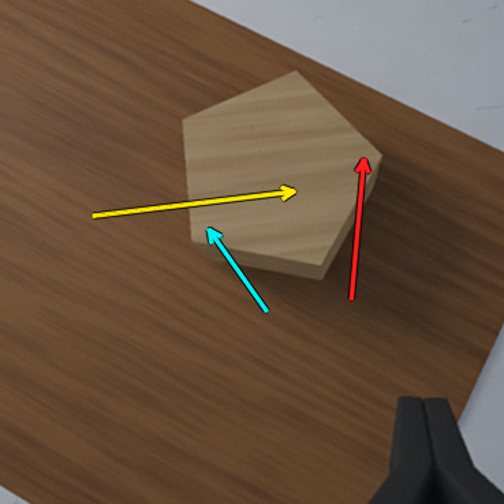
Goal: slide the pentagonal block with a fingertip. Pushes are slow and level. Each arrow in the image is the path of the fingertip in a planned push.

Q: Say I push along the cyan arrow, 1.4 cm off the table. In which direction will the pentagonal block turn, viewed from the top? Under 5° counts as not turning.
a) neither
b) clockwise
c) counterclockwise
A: b
